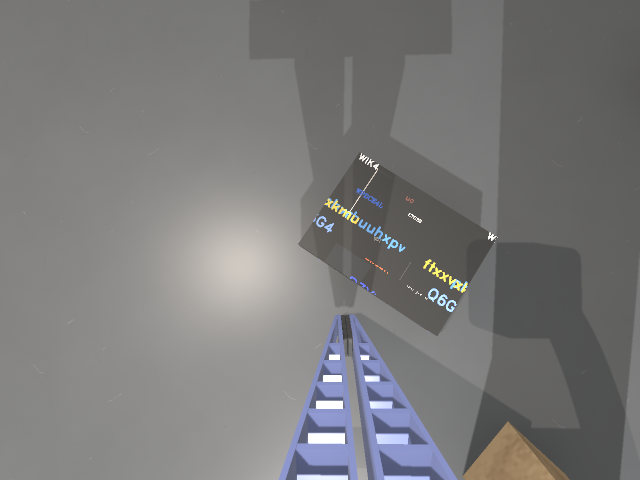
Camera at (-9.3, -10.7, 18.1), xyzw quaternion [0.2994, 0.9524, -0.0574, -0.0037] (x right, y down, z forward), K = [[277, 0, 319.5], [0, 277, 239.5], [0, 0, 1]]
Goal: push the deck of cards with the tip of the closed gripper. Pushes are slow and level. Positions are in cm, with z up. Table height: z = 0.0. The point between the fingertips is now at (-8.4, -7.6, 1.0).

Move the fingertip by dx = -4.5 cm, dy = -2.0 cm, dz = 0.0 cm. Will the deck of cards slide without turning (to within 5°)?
Yes.
